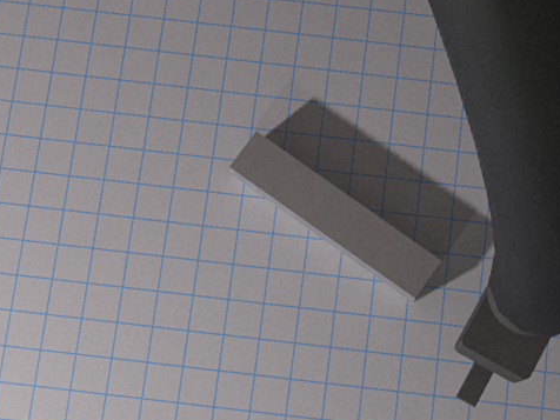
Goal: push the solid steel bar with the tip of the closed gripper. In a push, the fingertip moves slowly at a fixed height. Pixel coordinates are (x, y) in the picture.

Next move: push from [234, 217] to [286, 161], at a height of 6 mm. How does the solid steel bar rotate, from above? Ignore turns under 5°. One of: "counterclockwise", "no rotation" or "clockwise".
clockwise
